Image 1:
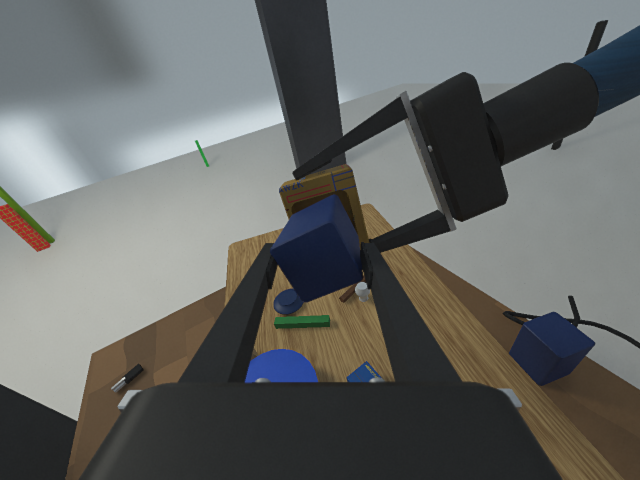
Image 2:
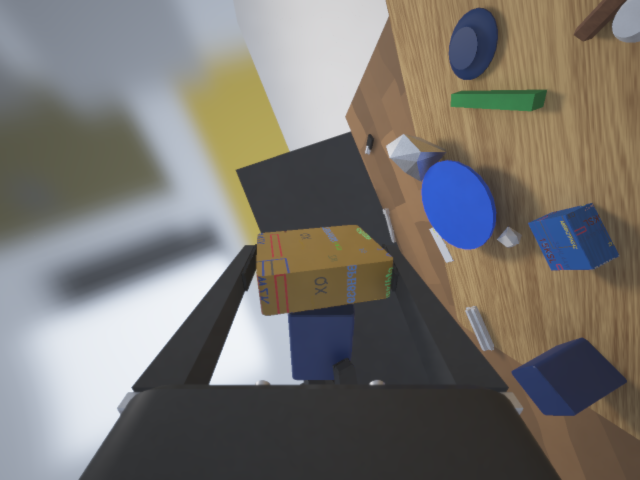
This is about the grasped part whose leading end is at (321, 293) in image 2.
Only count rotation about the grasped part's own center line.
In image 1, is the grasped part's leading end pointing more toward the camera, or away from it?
Away

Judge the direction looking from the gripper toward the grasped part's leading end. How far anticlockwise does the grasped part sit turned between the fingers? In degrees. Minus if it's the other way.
28

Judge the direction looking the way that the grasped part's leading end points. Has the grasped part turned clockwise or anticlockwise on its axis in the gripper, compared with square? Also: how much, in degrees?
Anticlockwise, 28°

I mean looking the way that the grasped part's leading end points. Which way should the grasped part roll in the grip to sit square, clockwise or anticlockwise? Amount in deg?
Clockwise, 28°
